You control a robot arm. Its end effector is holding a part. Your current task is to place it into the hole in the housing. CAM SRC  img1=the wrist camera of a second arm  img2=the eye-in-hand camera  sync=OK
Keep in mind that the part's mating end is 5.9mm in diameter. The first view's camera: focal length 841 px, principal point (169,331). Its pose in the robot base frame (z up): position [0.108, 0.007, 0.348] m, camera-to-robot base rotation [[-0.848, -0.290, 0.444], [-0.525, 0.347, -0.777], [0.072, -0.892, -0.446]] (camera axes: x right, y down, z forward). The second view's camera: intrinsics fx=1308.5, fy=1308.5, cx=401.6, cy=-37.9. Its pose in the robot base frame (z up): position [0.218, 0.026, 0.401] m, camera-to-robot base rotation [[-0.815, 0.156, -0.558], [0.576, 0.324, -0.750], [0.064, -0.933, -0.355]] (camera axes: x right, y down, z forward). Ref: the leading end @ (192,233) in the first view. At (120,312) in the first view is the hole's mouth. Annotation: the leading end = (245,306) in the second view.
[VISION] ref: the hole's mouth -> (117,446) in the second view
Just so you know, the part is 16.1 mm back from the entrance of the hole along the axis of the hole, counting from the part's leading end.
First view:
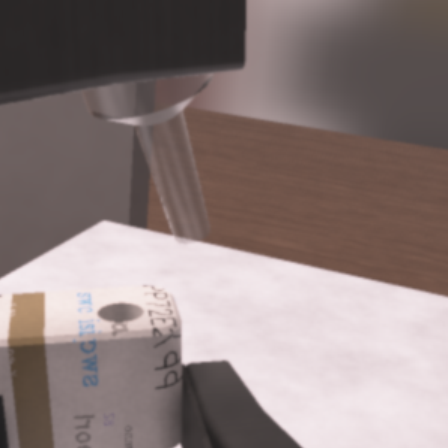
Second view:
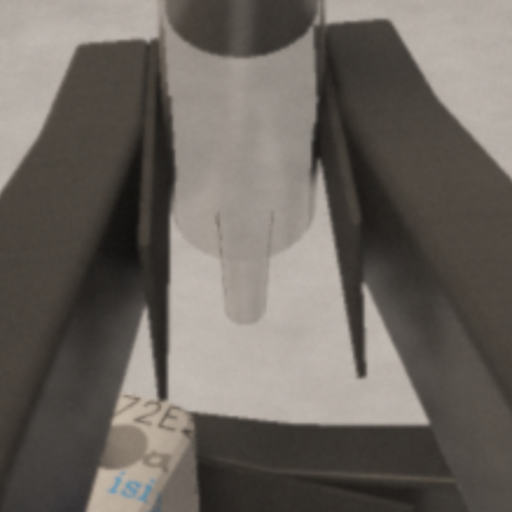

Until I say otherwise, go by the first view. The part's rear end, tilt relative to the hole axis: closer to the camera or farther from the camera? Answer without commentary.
Closer
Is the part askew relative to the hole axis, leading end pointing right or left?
Right
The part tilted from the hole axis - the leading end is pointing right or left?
Right
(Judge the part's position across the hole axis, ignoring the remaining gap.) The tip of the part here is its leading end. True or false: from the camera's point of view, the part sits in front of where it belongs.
True
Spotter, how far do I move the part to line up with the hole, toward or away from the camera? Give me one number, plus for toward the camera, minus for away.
-11 mm
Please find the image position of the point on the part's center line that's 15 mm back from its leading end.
(160,125)
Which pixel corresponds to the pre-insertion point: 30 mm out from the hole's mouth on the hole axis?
(111,106)
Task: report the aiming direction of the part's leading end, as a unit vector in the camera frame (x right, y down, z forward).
[0.26, 0.78, 0.57]
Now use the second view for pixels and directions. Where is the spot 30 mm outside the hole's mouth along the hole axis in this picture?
(98,230)
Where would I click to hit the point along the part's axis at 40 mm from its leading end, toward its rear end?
(242,61)
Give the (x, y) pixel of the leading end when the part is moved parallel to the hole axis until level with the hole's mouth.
(249,415)
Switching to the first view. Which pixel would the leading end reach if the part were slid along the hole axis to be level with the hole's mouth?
(192,346)
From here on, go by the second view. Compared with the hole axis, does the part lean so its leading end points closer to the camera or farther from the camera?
Farther
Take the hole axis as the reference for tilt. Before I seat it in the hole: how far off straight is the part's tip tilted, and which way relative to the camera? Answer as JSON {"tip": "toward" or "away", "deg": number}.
{"tip": "away", "deg": 17}
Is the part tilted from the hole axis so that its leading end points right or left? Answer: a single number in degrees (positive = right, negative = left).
0
